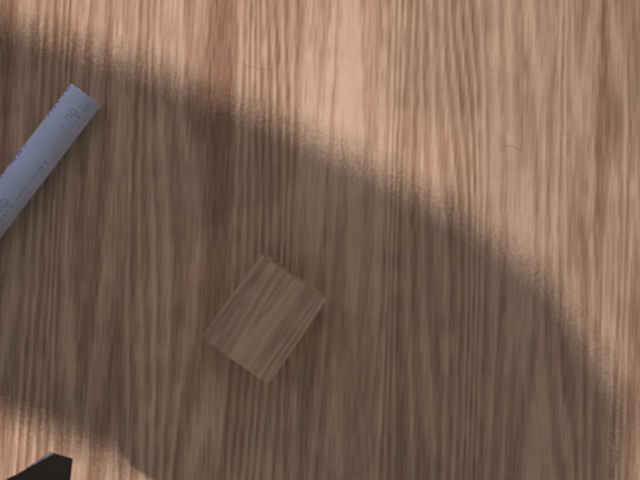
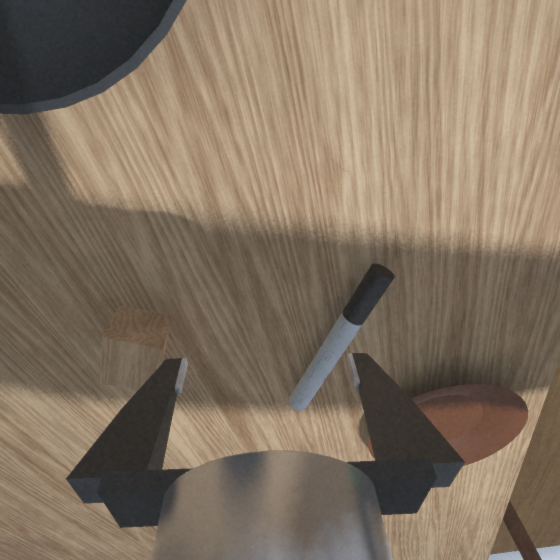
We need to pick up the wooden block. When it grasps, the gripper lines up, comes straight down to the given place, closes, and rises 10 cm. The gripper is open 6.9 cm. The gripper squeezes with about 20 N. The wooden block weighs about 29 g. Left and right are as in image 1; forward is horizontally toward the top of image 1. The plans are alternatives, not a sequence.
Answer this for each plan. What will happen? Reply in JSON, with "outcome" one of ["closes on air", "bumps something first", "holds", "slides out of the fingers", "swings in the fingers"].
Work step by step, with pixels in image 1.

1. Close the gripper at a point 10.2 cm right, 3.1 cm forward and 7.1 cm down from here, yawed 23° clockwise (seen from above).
Open fingertips: [212, 269] and [325, 363]
Their height above the table: 1.0 cm
Way in: clear.
The fingers overlap it by 2.1 cm from their tips.
Width at the pads: 3.5 cm
Once gripped, the pads press on it about 5° from head-on.
Weight: about 29 g
Center of mass: [267, 315], 0.1 cm horizontally from the middle of where it's gripped
The pads can hold that.
Answer: {"outcome": "holds"}

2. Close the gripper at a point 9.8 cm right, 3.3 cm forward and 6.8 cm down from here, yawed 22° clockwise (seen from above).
Open fingertips: [201, 267] and [318, 359]
Their height above the table: 1.2 cm
Way in: clear.
The fingers overlap it by 1.9 cm from their tips.
Width at the pads: 3.5 cm
Once gripped, the pads press on it head-on.
Weight: about 29 g
Center of mass: [267, 315], 0.2 cm horizontally from the middle of where it's gripped
The pads can hold that.
Answer: {"outcome": "holds"}

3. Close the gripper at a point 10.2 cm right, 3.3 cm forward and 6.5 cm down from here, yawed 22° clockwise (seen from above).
Open fingertips: [208, 268] and [326, 361]
Their height above the table: 1.6 cm
Way in: clear.
The fingers overlap it by 1.5 cm from their tips.
Width at the pads: 3.5 cm
Once gripped, the pads press on it head-on.
Weight: about 29 g
Center of mass: [267, 315], 0.1 cm horizontally from the middle of where it's gripped
The pads can hold that.
Answer: {"outcome": "holds"}

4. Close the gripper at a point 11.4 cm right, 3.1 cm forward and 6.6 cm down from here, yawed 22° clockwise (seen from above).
Open fingertips: [233, 272] and [351, 364]
Their height above the table: 1.4 cm
Way in: clear.
The fingers overlap it by 1.7 cm from their tips.
Width at the pads: 3.4 cm
Once gripped, the pads press on it head-on.
Weight: about 29 g
Center of mass: [267, 315], 0.6 cm horizontally from the middle of where it's gripped
The pads can hold that.
Answer: {"outcome": "holds"}

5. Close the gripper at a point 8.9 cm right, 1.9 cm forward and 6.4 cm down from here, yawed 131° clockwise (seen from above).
Open fingertips: [174, 387] and [301, 304]
Their height above the table: 1.7 cm
Way in: a finger hits the wooden block at [303, 309].
Answer: {"outcome": "bumps something first"}

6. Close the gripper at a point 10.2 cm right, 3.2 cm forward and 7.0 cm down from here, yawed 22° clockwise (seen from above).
Open fingertips: [210, 269] and [326, 360]
Their height above the table: 1.0 cm
Way in: clear.
The fingers overlap it by 2.0 cm from their tips.
Width at the pads: 3.5 cm
Once gripped, the pads press on it head-on.
Weight: about 29 g
Center of mass: [267, 315], 0.1 cm horizontally from the middle of where it's gripped
The pads can hold that.
Answer: {"outcome": "holds"}
